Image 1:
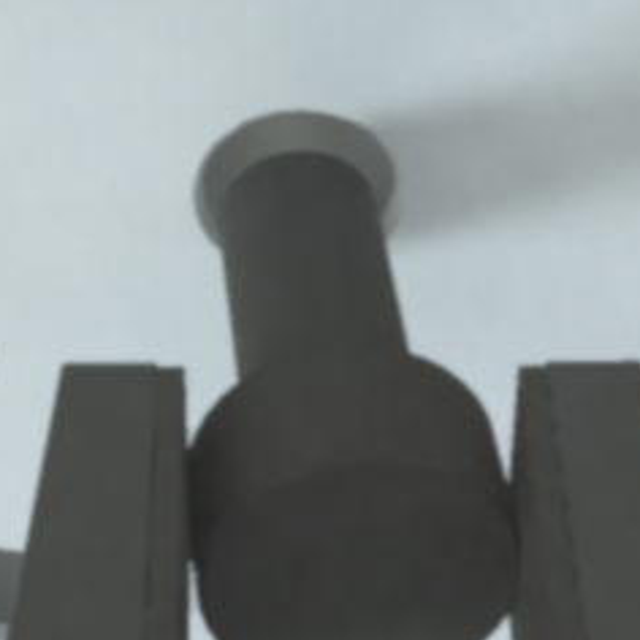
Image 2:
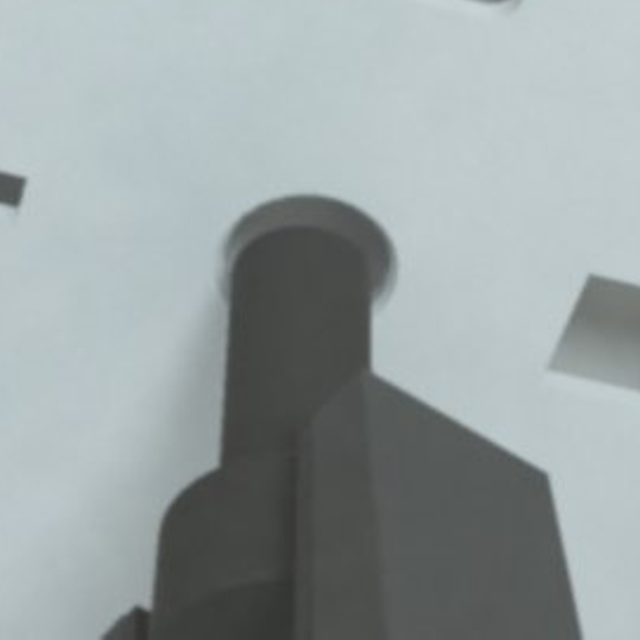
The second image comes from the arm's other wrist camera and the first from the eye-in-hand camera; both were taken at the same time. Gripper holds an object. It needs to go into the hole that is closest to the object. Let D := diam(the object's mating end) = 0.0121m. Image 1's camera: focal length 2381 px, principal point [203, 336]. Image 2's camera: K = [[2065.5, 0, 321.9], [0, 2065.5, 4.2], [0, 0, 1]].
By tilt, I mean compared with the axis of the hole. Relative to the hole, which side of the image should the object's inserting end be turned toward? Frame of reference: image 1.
Right
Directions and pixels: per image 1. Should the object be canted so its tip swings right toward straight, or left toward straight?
Right
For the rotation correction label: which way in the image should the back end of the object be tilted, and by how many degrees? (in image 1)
Left, 5°
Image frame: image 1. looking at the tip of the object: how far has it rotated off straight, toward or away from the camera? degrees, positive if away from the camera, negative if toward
+3°
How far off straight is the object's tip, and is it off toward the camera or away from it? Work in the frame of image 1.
3°, away from the camera
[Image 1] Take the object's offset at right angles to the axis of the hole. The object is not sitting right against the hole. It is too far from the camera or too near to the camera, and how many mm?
Too far from the camera, by 1 mm.
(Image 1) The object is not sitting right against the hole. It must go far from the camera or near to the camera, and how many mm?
Near to the camera, by 1 mm.
